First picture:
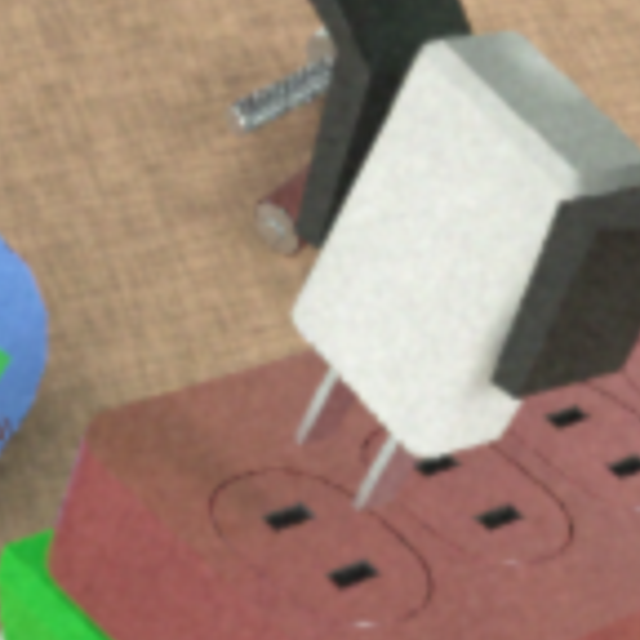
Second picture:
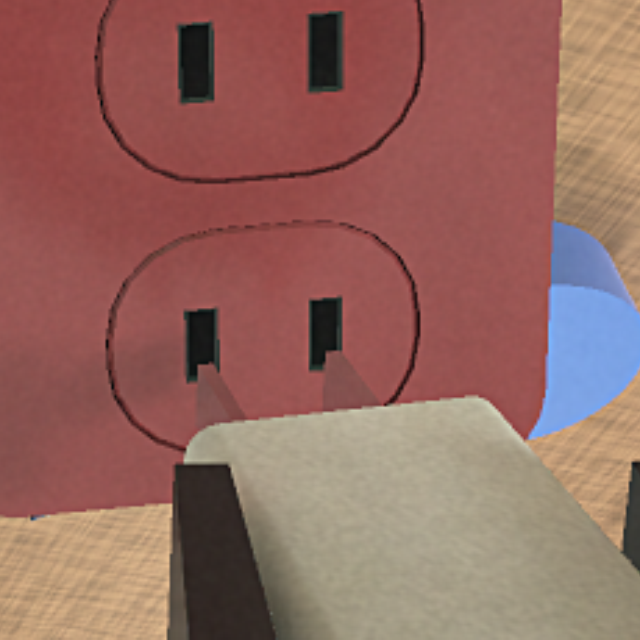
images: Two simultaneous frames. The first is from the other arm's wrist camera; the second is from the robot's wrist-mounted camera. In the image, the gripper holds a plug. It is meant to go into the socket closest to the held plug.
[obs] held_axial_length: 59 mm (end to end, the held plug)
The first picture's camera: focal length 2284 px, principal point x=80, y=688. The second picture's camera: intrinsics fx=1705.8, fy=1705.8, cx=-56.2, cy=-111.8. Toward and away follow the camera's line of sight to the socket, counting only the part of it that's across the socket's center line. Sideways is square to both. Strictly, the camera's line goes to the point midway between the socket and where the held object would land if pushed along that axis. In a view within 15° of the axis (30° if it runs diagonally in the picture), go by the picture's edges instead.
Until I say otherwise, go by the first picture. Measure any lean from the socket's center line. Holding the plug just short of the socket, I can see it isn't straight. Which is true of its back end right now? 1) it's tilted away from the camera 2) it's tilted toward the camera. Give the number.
2
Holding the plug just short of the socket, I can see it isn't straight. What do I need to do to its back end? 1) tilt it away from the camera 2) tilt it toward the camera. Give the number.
1
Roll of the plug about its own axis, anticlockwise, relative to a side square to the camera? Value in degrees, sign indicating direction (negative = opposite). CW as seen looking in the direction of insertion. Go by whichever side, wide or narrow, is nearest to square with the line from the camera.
-31.5
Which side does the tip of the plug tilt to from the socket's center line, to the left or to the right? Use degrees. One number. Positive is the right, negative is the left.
-5.1
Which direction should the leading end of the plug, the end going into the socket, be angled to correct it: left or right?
right
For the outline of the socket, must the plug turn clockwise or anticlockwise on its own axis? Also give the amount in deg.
3.2° anticlockwise
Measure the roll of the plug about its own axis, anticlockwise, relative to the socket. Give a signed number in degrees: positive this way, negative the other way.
-3.2
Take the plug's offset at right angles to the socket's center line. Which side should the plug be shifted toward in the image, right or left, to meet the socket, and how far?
Right, 1.2 mm
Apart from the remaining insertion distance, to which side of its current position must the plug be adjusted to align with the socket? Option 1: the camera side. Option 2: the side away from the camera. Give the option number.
1
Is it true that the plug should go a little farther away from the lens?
No
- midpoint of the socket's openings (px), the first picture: x=320, y=545
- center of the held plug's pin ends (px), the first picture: x=341, y=471
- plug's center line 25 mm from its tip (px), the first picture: x=420, y=328
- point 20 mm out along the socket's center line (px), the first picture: x=370, y=426
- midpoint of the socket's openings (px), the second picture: x=263, y=340
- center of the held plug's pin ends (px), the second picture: x=266, y=384
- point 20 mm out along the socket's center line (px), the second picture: x=318, y=455
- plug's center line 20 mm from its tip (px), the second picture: x=350, y=512
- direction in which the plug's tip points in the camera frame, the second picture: [-0.18, -0.26, 0.95]
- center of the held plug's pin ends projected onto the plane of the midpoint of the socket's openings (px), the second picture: x=241, y=328
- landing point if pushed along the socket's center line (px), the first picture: x=316, y=531
